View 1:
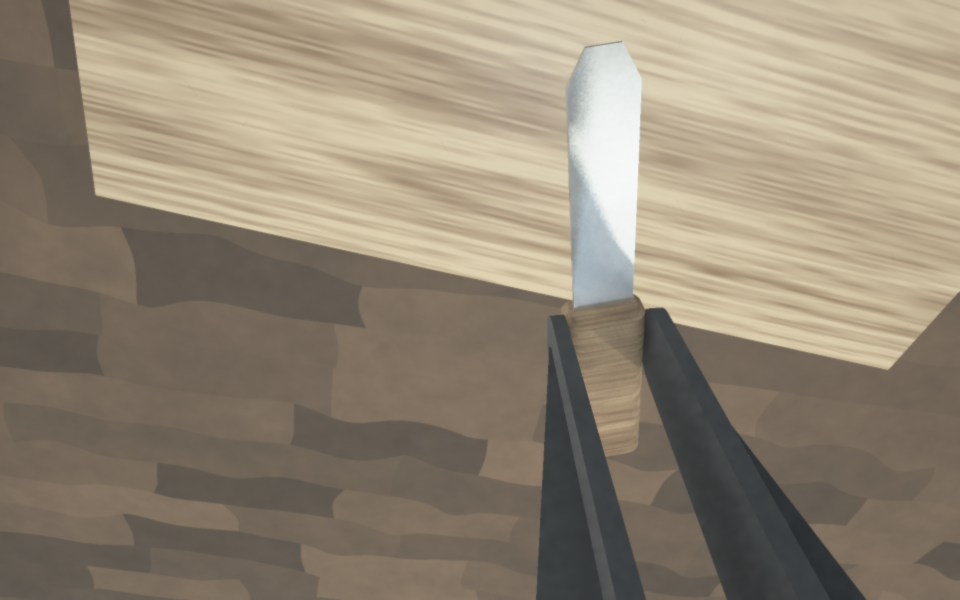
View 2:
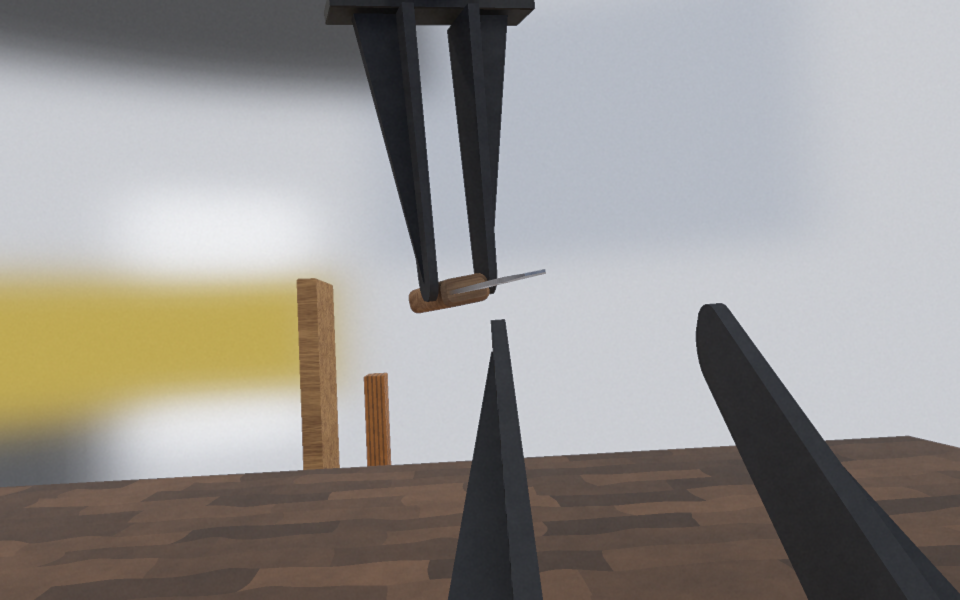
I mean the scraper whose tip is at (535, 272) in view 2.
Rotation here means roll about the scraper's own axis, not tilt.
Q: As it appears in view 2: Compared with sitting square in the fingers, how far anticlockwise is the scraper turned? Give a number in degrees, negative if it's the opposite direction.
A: +4

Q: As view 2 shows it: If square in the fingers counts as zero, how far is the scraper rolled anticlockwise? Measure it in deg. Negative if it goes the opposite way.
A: +4

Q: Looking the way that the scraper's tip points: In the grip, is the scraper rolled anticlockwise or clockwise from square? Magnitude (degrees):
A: Clockwise, 4°

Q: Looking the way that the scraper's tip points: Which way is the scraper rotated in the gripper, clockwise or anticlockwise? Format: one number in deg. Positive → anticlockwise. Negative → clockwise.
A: -4
